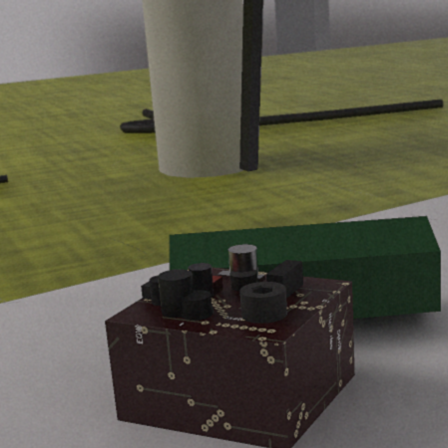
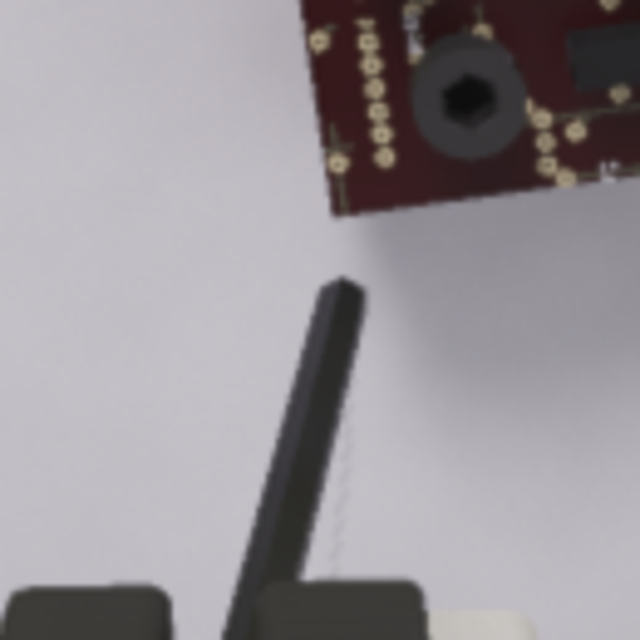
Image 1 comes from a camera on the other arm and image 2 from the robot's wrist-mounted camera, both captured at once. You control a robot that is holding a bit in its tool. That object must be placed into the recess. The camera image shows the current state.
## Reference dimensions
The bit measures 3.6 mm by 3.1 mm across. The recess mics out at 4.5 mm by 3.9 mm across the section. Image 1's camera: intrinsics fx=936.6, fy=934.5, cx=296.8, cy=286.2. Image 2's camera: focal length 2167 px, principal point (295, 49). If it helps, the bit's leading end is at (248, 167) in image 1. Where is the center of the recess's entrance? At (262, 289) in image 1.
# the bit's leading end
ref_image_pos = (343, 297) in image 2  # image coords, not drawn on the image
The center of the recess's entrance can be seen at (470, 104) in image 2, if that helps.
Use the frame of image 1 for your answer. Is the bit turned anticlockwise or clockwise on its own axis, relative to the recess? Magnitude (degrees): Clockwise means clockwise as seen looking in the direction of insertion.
clockwise, 7°
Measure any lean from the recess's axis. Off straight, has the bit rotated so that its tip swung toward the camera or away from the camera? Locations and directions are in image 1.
Away from the camera
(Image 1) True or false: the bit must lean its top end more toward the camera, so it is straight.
False
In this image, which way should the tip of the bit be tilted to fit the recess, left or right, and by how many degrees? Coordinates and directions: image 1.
Right, 5 degrees
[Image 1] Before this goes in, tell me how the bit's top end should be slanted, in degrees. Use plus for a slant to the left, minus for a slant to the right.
+5°
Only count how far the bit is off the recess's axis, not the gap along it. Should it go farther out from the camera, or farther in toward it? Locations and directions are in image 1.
Farther out from the camera, 11.9 mm.
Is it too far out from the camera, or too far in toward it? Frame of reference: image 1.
Too far in toward the camera, 11.9 mm.
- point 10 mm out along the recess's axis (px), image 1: (259, 240)
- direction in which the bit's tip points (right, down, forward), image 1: [-0.05, 0.83, 0.56]
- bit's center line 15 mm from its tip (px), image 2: (309, 430)
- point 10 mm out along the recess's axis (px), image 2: (479, 139)
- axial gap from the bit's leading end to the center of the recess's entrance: 2.70 cm
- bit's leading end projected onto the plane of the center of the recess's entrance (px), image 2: (339, 178)
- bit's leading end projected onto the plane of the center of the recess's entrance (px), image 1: (258, 311)
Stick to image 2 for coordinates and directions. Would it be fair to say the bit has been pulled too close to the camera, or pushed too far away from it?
pushed
